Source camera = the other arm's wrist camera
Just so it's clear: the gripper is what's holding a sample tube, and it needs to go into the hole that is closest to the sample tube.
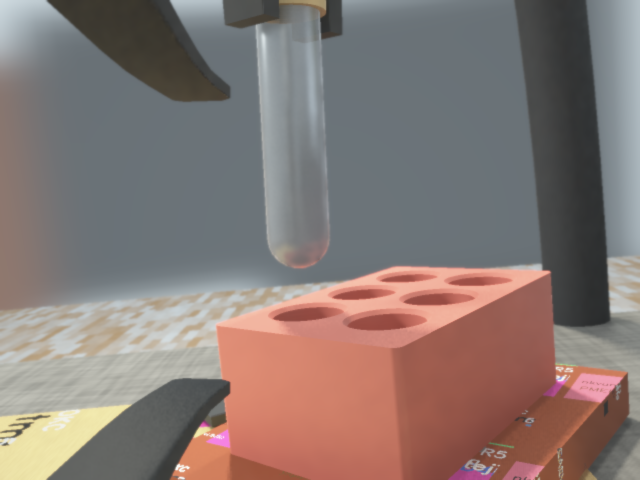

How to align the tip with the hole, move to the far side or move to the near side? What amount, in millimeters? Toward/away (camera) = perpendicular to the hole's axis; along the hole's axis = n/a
8.9 mm to the near side

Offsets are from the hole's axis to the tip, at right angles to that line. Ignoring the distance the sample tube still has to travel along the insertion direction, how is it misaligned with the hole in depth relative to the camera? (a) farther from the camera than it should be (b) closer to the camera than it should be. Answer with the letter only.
a

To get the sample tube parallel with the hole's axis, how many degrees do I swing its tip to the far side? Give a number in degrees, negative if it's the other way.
1

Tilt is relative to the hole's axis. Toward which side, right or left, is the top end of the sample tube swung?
right

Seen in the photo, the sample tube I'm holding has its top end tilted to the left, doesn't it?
No

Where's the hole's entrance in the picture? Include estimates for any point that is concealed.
[308, 311]

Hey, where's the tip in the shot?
[300, 267]

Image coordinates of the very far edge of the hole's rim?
[307, 304]

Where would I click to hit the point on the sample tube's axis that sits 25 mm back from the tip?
[297, 206]

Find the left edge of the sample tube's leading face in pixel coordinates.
[293, 267]

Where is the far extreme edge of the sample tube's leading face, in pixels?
[300, 266]

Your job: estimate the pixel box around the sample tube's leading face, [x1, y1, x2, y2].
[293, 266, 306, 268]

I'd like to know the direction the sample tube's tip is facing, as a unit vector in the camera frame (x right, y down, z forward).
[0.05, 0.99, 0.09]

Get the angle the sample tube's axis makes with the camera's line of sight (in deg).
82

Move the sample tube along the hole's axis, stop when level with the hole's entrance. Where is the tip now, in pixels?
[304, 307]

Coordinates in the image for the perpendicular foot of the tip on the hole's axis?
[304, 270]

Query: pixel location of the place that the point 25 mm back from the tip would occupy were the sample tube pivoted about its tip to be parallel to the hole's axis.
[294, 206]
